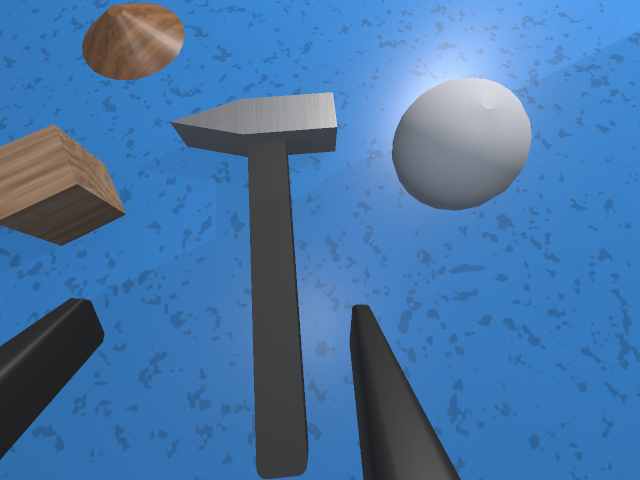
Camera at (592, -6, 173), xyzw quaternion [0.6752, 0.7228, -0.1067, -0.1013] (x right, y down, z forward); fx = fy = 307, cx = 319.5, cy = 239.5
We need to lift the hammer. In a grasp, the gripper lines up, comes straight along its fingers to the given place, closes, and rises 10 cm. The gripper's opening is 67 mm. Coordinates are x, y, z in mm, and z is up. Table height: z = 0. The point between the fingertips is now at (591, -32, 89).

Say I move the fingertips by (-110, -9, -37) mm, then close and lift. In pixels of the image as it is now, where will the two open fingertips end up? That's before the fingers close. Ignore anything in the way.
(196, 86) and (334, 89)

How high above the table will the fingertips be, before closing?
52 mm

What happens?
The fingers miss it, and close on air.
